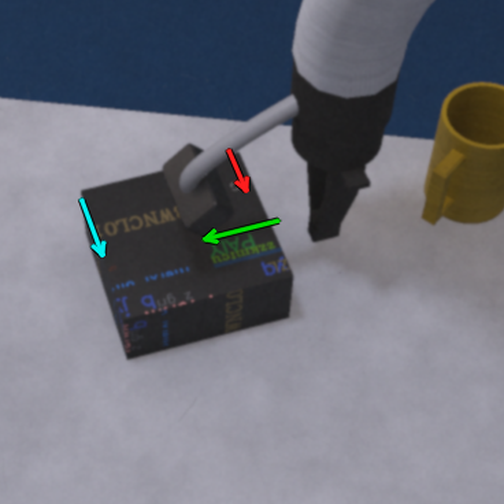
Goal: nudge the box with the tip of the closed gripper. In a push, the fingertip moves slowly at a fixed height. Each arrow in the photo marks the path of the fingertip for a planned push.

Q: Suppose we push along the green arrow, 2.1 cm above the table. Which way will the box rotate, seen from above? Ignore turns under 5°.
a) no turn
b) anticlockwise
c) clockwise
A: b
